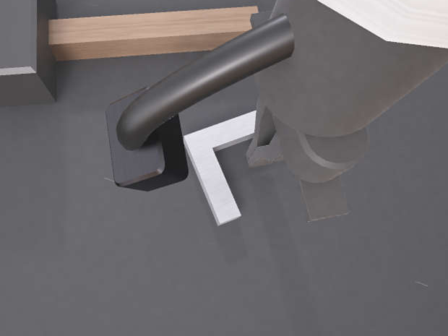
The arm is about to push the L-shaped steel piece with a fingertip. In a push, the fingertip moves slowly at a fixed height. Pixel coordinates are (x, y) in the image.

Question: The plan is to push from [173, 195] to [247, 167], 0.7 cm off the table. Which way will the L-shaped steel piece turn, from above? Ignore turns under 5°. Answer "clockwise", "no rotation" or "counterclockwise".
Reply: counterclockwise
